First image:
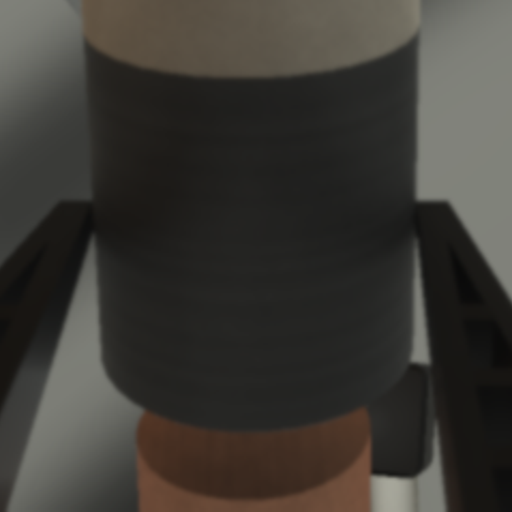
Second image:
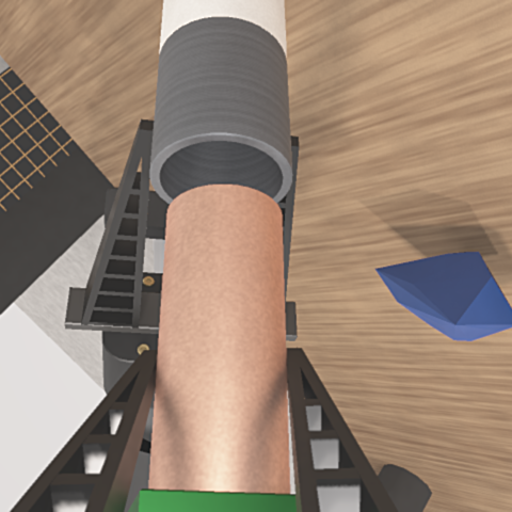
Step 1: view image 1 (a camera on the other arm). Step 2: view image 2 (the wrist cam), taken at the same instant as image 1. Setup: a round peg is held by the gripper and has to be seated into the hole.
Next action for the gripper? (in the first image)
Shift the round peg 1.4 mm toward the camera. Then push it straight in.
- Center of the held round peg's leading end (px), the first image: (253, 426)
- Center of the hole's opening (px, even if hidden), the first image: (258, 342)
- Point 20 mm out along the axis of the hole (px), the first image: (260, 476)
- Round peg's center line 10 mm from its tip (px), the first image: (255, 491)
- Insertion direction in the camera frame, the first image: [0.00, -0.96, -0.29]
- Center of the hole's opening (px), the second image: (221, 180)
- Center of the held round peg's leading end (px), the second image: (224, 217)
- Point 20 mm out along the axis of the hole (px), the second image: (220, 241)
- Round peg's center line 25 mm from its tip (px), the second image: (223, 301)
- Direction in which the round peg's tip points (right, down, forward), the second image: [-0.02, -0.87, 0.50]
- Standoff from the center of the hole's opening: 13.3 mm
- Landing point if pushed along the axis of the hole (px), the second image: (225, 177)
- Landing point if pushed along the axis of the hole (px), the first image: (251, 337)
